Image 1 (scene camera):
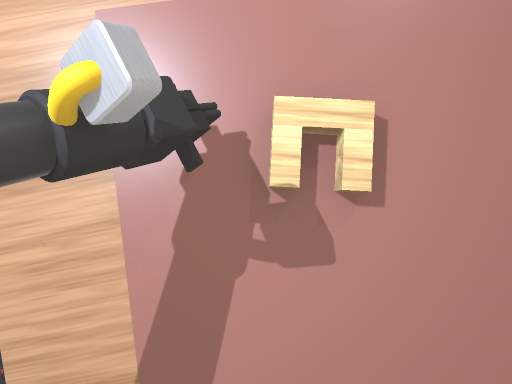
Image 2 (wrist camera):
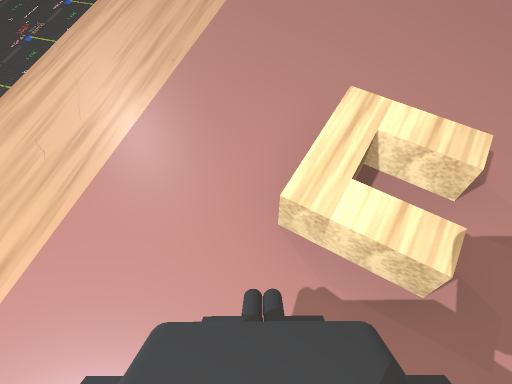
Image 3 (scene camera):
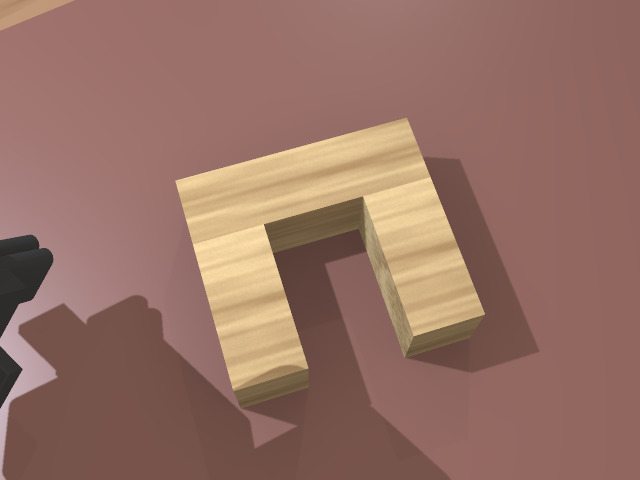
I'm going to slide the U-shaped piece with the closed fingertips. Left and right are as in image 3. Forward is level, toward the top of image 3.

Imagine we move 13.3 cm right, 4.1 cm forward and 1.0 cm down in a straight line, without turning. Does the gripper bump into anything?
Yes.
